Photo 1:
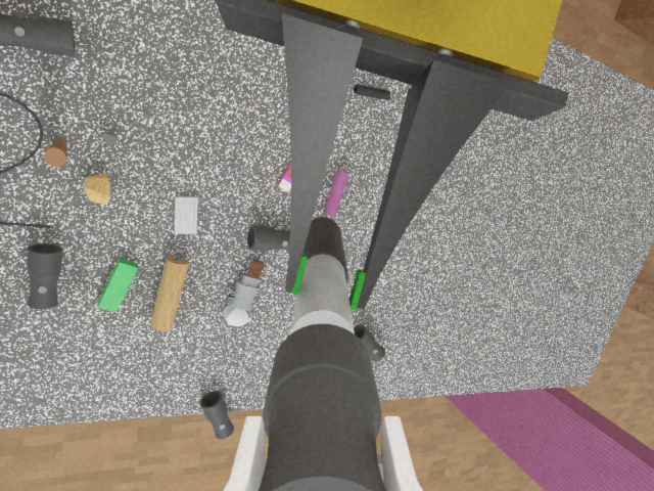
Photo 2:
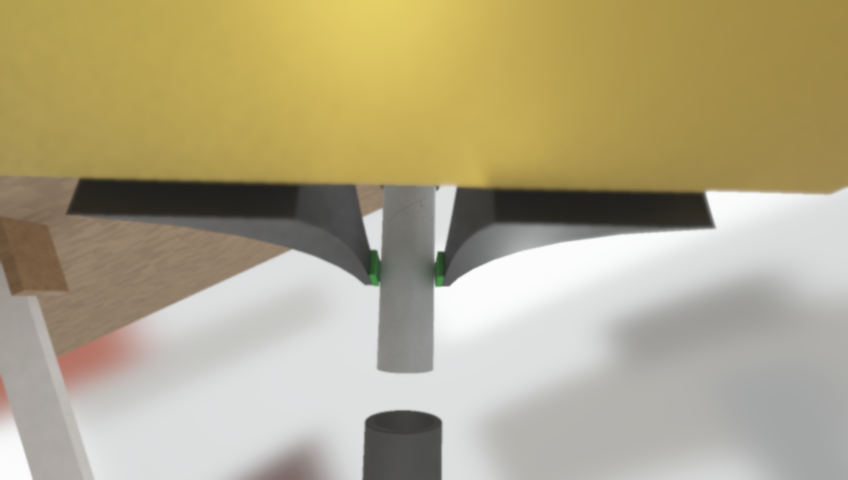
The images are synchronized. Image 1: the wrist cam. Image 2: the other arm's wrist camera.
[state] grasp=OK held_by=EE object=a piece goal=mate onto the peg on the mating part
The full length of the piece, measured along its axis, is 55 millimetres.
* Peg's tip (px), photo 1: [322, 341]
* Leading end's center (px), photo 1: [322, 369]
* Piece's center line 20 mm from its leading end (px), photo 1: [322, 412]
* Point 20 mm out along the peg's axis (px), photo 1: [322, 374]
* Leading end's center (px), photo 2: [403, 420]
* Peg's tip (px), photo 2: [405, 368]
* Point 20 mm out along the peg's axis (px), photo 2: [403, 428]
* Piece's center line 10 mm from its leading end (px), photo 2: [402, 451]
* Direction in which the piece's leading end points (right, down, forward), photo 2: [0.02, -0.99, 0.17]
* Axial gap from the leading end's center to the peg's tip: 17 mm
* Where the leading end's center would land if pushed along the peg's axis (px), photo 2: [405, 368]
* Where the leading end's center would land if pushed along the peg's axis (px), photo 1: [322, 341]
